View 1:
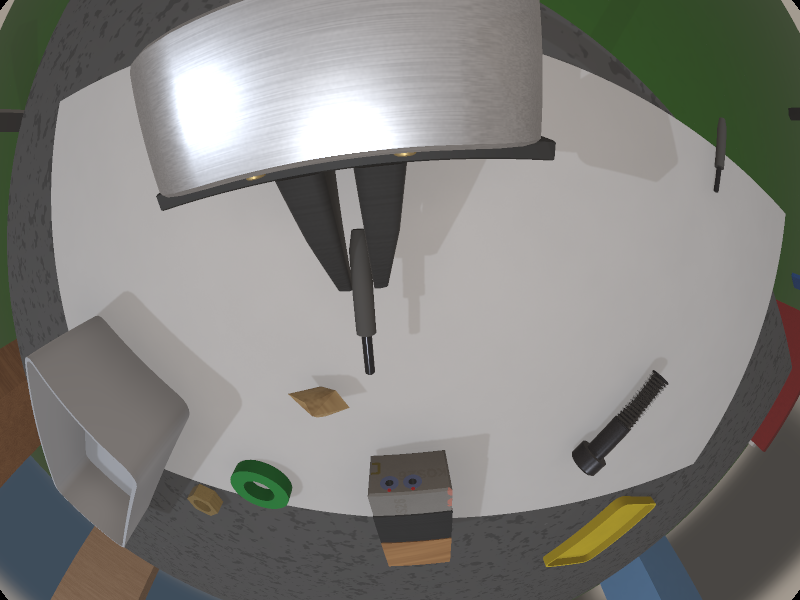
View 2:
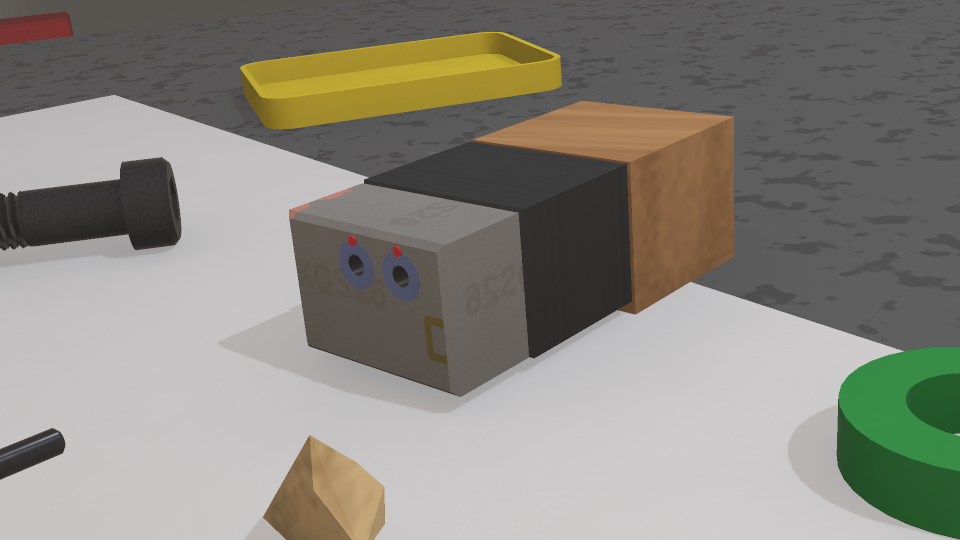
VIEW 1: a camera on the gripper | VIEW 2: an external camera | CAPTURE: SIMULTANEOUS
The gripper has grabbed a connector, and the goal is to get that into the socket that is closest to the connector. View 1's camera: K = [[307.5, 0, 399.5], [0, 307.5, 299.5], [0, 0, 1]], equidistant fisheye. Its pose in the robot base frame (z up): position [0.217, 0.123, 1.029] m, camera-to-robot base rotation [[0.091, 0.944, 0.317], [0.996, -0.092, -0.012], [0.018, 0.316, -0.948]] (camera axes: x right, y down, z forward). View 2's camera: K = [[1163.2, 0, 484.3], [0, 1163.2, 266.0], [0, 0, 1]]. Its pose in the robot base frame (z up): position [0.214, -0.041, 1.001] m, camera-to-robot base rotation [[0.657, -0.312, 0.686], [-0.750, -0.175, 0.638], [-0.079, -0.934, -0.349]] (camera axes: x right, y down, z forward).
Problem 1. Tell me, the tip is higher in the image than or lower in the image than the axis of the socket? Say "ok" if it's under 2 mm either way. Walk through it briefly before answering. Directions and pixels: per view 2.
Tip at x=60, y=439, socket at x=400, y=276
Gap along the axis ≈ 69.5 mm
Pushed straight in, it lands at x=401, y=283
Its miss has a component of 6.8 px down in the image
Scale that way ≈ 5.41 px/mm
Offset = 6.8 / 5.41 = 1.3 mm
Answer: ok
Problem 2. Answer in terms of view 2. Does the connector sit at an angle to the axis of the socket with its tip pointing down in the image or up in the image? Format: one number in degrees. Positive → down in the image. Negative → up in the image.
2
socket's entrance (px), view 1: x=389, y=483
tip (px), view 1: x=370, y=373
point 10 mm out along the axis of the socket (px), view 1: x=387, y=471
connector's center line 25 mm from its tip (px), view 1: x=364, y=315
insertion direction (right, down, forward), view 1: [0.09, 0.94, 0.32]
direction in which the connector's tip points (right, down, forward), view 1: [0.04, 0.94, 0.33]
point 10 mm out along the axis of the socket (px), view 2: x=361, y=294
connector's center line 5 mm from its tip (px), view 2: x=27, y=453
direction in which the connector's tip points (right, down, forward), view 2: [0.70, -0.29, 0.66]
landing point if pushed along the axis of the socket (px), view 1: x=389, y=480
